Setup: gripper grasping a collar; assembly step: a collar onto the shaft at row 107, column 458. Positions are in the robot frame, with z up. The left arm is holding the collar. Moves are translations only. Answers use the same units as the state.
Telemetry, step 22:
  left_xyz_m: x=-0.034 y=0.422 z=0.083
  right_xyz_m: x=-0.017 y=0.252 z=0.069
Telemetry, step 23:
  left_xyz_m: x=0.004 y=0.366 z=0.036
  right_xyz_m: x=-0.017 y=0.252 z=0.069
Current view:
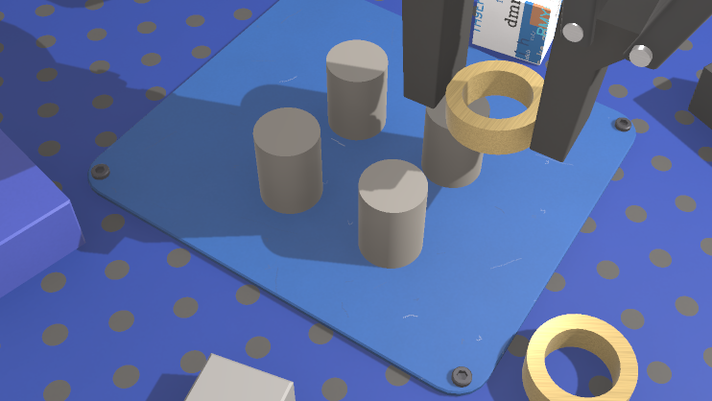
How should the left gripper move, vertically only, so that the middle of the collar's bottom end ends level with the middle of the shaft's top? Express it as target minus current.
x=0.000 y=0.000 z=-0.004

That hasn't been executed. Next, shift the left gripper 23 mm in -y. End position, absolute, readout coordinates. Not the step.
x=0.004 y=0.343 z=0.036

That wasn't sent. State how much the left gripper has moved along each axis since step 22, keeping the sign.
x=0.038 y=-0.056 z=-0.047
